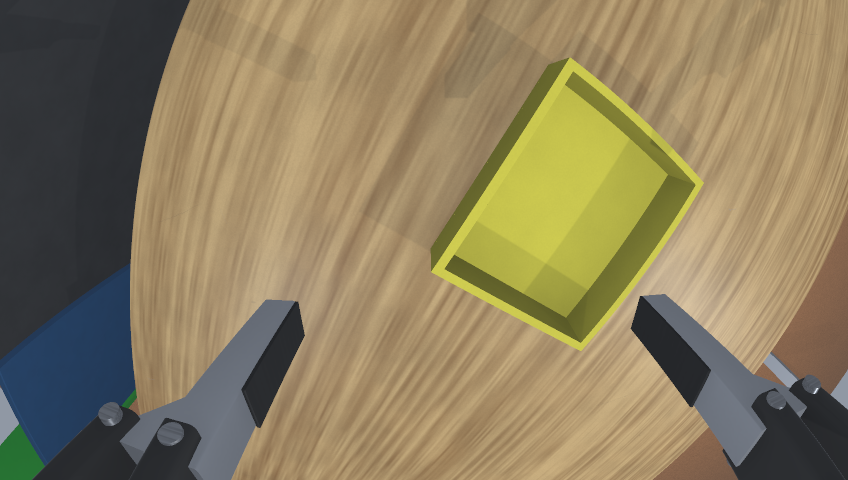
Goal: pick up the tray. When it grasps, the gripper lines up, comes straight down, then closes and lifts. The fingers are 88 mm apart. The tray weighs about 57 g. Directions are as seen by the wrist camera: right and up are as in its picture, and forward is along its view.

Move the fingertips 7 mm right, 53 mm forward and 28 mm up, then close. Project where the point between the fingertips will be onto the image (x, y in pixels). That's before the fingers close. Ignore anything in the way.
[476, 218]

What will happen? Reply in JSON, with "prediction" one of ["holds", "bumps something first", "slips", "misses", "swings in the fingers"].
{"prediction": "misses"}
